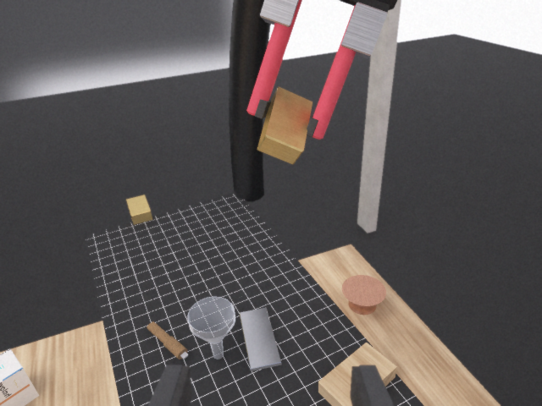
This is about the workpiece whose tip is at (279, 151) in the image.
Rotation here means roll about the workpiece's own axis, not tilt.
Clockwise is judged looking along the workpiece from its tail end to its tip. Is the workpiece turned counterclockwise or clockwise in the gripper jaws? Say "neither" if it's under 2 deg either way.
counterclockwise

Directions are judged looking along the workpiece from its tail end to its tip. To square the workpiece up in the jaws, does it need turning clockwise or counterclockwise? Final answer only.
clockwise
